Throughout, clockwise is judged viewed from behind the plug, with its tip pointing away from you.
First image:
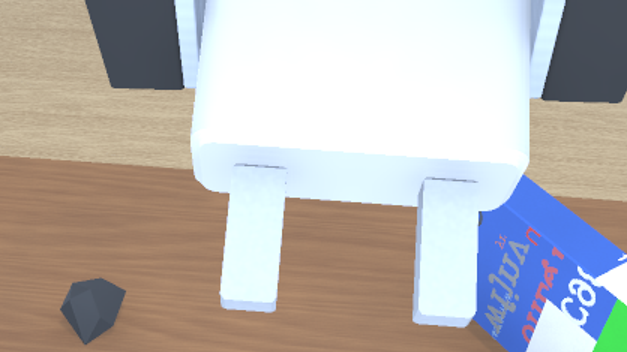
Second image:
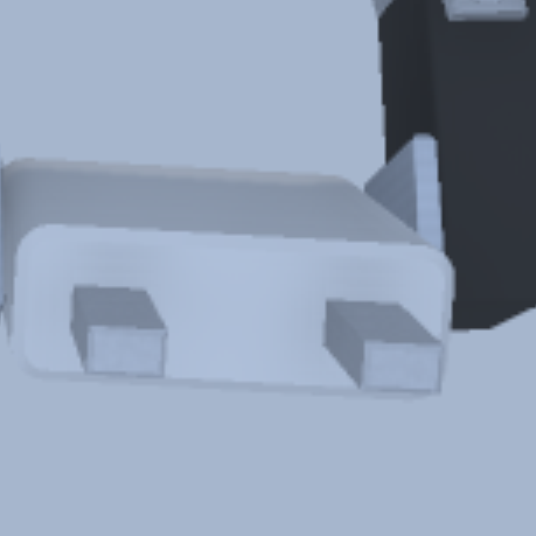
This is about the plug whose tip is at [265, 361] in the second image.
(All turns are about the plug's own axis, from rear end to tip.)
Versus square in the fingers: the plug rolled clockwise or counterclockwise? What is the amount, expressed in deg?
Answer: 4° counterclockwise
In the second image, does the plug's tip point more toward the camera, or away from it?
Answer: Toward
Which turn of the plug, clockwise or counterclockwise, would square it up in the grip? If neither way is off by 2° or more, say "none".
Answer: Clockwise
